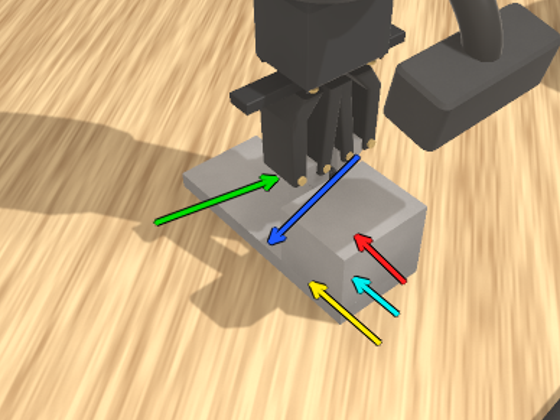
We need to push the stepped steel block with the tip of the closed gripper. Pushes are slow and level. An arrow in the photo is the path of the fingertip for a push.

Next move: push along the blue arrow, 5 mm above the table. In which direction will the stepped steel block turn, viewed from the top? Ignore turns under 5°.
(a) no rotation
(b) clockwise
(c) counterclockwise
c
